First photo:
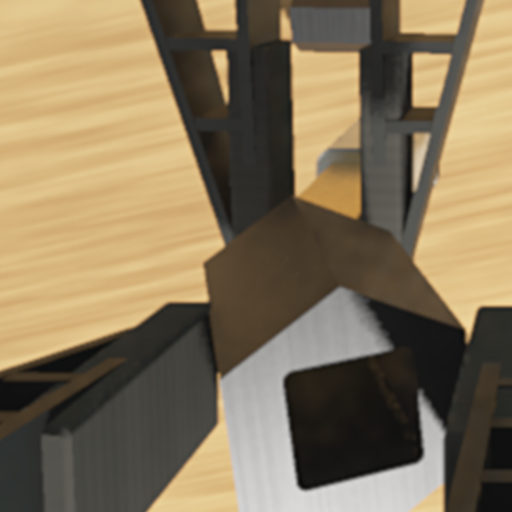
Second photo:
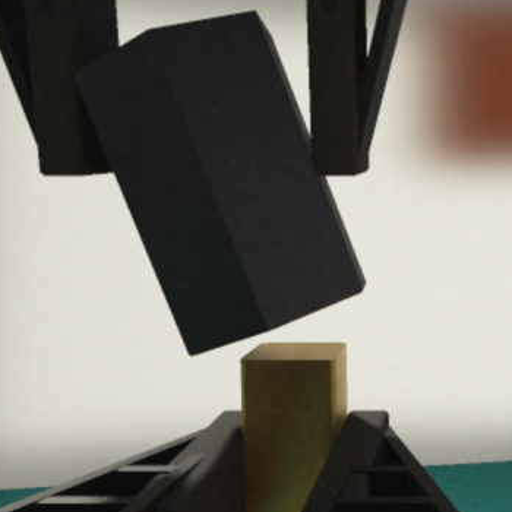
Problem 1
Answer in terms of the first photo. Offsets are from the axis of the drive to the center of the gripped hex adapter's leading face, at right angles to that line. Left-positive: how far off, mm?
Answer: -2 mm
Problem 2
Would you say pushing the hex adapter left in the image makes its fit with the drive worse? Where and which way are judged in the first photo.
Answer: No
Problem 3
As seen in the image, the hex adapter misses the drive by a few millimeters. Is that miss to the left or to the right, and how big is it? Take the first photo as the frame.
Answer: To the right, 2 mm
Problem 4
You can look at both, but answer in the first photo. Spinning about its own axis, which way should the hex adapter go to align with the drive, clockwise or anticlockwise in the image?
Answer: It should go clockwise.
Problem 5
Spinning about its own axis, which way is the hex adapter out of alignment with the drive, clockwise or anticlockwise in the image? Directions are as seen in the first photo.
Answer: It's out anticlockwise.
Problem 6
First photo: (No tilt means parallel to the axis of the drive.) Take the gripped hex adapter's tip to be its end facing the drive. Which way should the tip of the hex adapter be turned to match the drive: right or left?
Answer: Right
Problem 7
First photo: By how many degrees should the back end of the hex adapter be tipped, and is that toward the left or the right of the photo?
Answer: 20°, toward the left.
